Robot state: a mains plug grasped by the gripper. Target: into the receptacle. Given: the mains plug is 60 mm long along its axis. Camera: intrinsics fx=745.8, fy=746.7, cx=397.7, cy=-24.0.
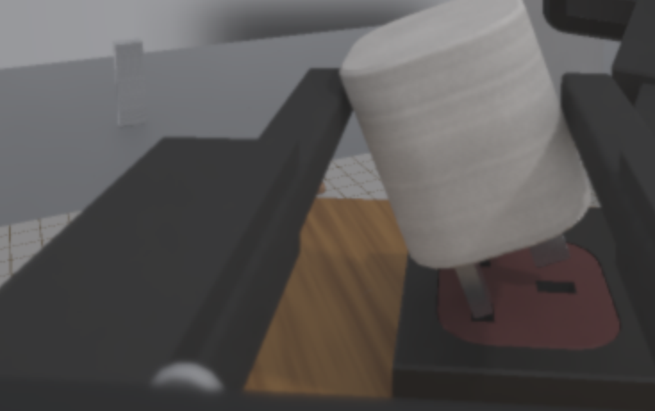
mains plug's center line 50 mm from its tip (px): (446, 68)
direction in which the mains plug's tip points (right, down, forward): [0.35, 0.93, 0.11]
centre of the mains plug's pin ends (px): (521, 269)
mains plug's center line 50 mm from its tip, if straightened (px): (526, 56)
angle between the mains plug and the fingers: 89.9 degrees

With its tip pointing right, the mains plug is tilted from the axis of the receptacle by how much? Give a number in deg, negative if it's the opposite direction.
+20.2

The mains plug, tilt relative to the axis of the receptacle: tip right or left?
right
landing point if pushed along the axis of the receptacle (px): (521, 285)
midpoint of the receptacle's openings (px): (522, 285)
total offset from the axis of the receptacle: 0.4 mm
